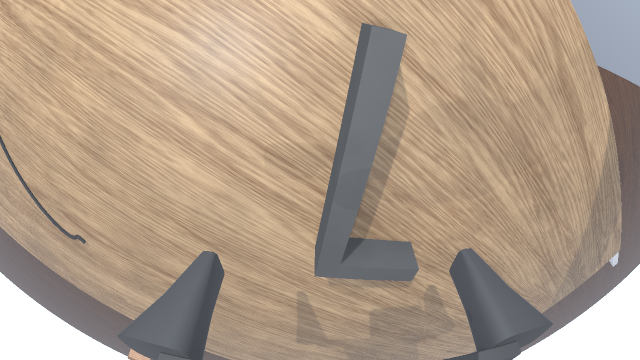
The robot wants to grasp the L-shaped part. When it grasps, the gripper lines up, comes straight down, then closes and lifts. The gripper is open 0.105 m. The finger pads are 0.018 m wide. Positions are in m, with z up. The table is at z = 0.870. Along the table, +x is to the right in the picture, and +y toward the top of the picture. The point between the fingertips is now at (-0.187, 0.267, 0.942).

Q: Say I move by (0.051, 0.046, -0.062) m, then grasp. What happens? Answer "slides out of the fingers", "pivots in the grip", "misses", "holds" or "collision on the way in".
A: holds
